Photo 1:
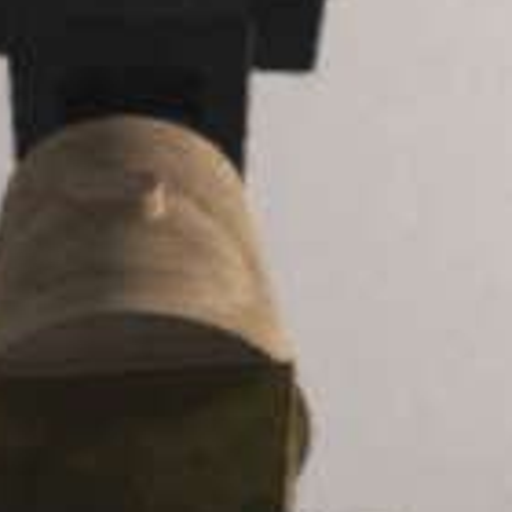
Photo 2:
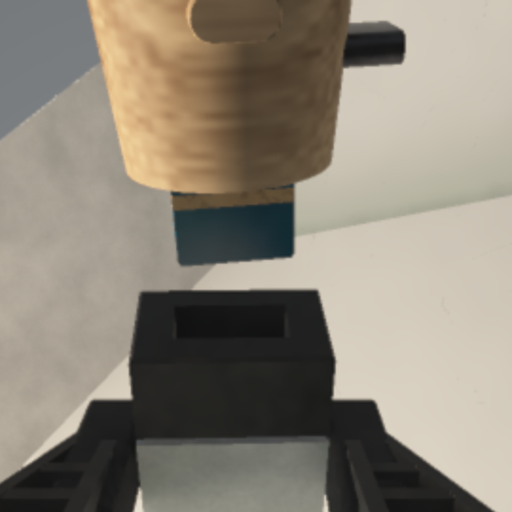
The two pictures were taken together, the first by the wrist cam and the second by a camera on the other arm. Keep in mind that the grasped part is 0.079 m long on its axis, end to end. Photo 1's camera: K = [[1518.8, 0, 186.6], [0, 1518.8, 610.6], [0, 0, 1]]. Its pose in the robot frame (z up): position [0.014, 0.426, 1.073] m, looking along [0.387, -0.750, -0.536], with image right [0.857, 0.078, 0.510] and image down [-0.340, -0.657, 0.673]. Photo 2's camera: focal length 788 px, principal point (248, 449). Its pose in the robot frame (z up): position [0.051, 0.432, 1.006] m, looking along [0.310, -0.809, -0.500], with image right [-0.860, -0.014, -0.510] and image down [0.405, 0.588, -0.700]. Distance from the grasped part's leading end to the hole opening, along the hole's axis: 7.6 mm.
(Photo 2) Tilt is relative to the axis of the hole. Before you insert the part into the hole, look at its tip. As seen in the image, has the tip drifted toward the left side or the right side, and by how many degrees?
The right side, 2.4 degrees
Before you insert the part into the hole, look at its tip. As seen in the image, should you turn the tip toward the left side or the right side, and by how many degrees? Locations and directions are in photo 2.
The left side, 2.4 degrees
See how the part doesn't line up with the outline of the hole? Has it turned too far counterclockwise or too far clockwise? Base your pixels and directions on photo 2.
counterclockwise
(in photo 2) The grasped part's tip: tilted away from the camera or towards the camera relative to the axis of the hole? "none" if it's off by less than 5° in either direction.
none
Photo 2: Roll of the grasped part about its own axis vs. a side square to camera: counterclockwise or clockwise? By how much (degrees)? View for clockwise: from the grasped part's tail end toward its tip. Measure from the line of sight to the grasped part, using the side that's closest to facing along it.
Counterclockwise, 4.8°
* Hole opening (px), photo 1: (129, 106)
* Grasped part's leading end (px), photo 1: (123, 156)
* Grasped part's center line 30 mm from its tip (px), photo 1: (127, 407)
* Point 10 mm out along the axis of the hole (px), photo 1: (125, 171)
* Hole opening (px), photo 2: (230, 321)
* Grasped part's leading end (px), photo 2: (233, 250)
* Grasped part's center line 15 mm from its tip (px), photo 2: (225, 82)
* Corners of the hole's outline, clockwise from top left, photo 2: (174, 305), (285, 304), (290, 337), (172, 338)
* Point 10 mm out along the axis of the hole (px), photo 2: (230, 226)
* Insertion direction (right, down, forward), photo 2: [-0.01, 0.80, 0.61]
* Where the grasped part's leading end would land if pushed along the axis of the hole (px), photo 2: (233, 320)
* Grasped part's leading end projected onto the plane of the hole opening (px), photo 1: (125, 106)
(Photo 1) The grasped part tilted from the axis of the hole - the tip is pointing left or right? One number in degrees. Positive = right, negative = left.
-2.5
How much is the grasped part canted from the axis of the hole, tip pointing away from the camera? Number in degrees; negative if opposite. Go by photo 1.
-1.1
